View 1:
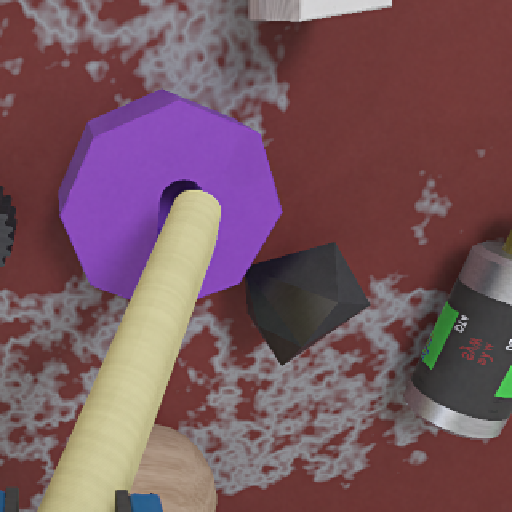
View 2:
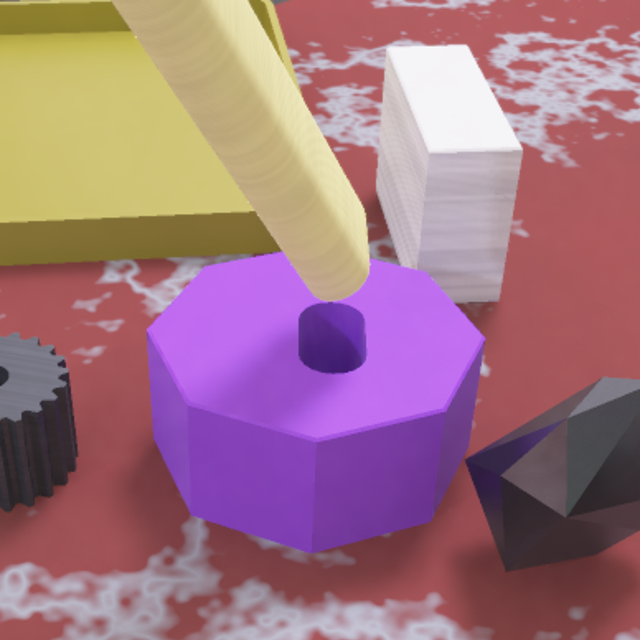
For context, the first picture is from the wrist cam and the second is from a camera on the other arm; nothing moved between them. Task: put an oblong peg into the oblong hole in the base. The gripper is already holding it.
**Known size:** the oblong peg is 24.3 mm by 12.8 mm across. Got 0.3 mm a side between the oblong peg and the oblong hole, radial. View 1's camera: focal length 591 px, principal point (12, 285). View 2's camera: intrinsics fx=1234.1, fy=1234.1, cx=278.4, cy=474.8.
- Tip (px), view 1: (194, 225)
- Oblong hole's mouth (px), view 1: (180, 219)
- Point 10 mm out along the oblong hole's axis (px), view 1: (187, 229)
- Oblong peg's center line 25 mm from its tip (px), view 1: (170, 286)
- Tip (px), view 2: (336, 248)
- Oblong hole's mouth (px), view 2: (332, 336)
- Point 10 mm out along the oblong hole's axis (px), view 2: (334, 294)
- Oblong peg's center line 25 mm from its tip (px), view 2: (286, 168)
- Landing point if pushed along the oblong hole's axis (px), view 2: (332, 325)
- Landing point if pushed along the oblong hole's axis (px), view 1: (181, 206)

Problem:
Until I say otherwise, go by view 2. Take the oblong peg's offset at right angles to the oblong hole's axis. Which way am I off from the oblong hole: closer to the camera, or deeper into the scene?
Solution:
Deeper into the scene.

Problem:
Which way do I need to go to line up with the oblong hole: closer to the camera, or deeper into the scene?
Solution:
Closer to the camera.

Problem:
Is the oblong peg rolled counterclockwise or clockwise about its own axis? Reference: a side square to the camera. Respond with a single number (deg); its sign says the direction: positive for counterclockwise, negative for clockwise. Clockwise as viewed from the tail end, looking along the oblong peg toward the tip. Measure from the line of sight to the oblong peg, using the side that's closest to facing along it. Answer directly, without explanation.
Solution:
-22

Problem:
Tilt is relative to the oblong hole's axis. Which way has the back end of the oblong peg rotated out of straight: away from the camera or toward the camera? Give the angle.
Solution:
Toward the camera, 24°

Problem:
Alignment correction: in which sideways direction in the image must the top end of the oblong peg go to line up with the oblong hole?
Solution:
Right
